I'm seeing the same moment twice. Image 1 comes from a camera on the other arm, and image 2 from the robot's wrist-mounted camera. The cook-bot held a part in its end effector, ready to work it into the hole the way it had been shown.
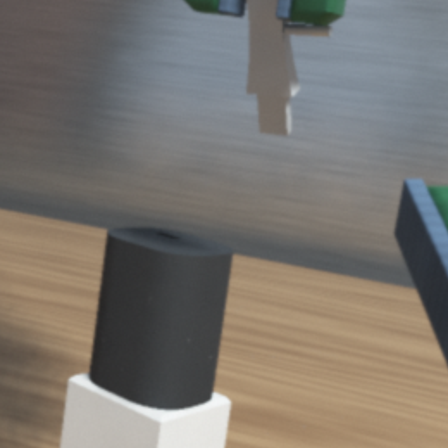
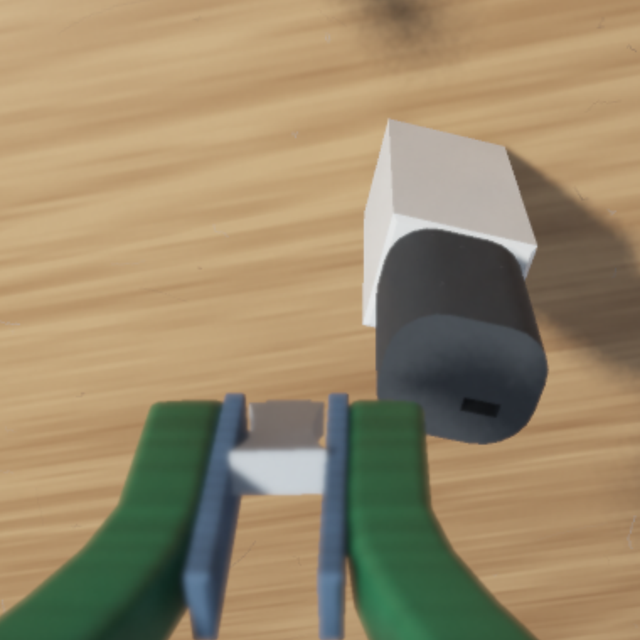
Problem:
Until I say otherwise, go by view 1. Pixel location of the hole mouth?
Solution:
(166, 235)
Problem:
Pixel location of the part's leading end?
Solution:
(275, 132)
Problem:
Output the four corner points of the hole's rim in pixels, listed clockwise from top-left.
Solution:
(152, 232), (160, 232), (181, 238), (173, 238)
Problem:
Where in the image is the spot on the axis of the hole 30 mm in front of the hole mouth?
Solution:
(184, 101)
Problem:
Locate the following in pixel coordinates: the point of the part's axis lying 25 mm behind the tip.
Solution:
(267, 4)
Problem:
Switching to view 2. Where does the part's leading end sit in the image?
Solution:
(288, 407)
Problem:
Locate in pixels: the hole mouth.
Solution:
(480, 407)
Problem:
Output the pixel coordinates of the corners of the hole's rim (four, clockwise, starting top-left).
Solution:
(464, 397), (501, 404), (496, 417), (459, 410)
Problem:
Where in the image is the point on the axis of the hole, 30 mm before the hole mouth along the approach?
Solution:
(500, 527)
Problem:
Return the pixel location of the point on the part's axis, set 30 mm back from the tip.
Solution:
(280, 458)
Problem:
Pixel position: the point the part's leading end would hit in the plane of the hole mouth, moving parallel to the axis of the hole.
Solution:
(301, 307)
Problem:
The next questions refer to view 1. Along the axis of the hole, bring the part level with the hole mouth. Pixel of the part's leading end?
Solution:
(254, 274)
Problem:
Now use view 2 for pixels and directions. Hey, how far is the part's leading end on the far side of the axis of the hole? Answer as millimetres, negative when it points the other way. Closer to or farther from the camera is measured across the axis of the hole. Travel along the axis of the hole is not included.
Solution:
-19.7
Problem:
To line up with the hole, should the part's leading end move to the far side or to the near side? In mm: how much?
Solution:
far side, 19.7 mm
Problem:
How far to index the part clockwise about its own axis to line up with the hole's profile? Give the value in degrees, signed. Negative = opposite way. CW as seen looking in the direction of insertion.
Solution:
13.6
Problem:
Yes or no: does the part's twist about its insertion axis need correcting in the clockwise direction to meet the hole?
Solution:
Yes
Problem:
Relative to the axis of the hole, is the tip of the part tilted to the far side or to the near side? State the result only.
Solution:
far side
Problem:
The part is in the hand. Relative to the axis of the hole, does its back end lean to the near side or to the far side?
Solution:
near side
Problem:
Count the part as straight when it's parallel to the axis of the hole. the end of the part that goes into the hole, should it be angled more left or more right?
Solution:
right
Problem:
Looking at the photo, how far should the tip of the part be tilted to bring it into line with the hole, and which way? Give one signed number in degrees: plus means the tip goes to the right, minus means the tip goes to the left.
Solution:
4.0°
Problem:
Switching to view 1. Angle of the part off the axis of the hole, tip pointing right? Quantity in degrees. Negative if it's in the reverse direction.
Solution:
11.8
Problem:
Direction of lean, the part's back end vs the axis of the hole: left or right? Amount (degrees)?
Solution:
left, 11.8°
